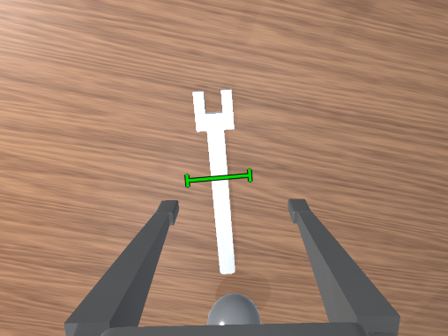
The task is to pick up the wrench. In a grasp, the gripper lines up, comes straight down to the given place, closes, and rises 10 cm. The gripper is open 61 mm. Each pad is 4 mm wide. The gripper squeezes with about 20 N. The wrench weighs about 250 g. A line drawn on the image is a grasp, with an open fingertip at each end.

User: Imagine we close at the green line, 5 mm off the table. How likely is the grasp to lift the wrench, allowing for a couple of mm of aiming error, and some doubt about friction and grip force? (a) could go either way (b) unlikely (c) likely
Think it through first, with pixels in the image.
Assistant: Open fingertips: (187, 180) and (249, 175)
Way in: clear.
The fingers overlap it by 5 mm from their tips.
Width at the pads: 15 mm
Once gripped, the pads press on it head-on.
Weight: about 250 g
Center of mass: (219, 178), 1 mm horizontally from the middle of where it's gripped
The pads can hold that.
Answer: c
